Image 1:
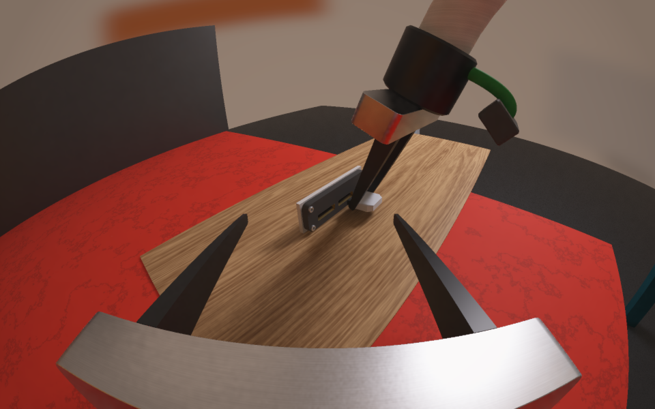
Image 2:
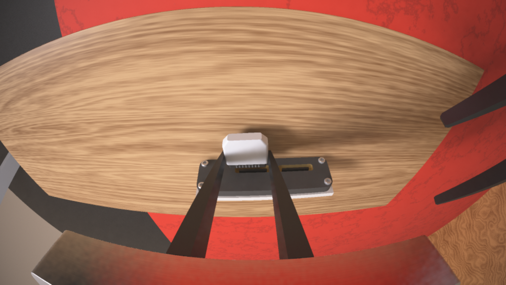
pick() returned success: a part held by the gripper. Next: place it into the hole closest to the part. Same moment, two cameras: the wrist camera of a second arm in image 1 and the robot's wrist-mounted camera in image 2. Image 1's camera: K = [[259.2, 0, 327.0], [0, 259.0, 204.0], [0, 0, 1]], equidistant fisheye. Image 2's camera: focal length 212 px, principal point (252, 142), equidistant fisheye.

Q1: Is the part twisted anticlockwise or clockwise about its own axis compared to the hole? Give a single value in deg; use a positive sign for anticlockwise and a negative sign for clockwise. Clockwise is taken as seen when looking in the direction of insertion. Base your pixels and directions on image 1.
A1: -2
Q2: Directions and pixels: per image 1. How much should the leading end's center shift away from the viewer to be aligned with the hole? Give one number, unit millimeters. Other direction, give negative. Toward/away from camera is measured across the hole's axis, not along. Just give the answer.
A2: -3
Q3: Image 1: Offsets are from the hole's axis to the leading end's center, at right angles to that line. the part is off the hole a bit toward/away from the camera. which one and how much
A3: away, 3 mm
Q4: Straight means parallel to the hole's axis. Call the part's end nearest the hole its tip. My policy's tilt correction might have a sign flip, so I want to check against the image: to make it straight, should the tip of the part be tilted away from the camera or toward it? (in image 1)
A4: The tip should be tilted away from the camera.
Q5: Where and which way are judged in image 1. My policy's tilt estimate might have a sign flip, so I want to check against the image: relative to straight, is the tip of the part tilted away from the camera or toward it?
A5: The tip is tilted toward the camera.
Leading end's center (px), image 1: (353, 197)
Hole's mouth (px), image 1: (345, 198)
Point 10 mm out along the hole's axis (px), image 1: (352, 200)
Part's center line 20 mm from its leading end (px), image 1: (366, 201)
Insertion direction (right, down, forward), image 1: [-0.79, -0.27, 0.56]
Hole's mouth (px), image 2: (252, 169)
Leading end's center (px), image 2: (247, 164)
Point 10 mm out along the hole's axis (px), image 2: (252, 162)
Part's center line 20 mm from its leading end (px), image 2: (245, 149)
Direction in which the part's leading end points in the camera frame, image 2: [0.06, 0.69, 0.72]
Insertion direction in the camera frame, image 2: [0.00, 0.69, 0.72]
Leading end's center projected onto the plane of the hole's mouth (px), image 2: (248, 170)
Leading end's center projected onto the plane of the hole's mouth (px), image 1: (347, 195)
